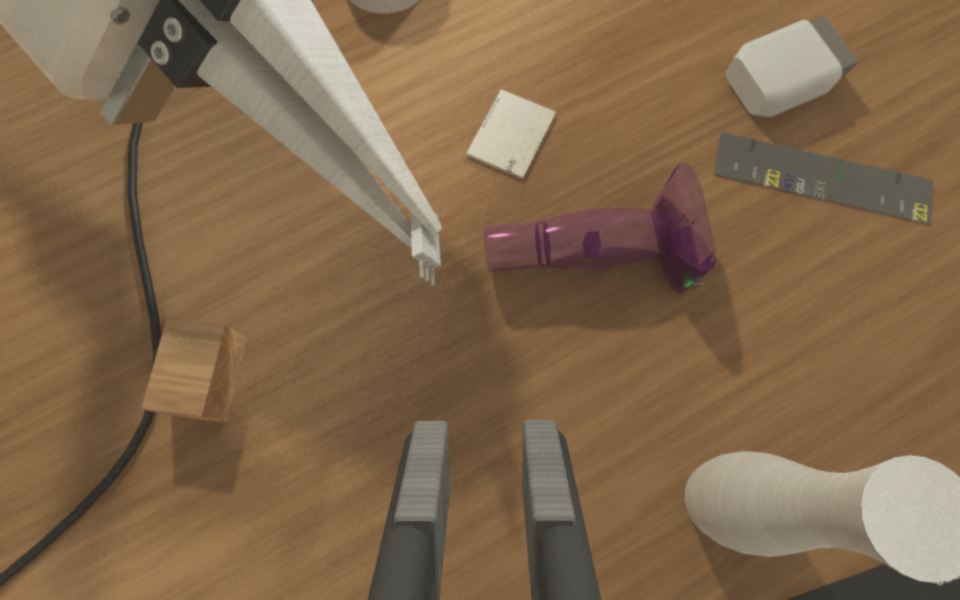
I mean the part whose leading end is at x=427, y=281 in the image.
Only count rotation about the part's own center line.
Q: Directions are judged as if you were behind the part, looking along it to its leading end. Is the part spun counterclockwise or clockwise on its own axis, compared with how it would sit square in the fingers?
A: Counterclockwise
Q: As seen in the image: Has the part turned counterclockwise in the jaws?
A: No
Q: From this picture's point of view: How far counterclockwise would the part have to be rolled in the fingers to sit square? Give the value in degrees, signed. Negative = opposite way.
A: +14
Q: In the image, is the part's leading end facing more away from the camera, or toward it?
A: Toward
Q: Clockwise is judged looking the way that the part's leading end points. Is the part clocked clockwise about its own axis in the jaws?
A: No
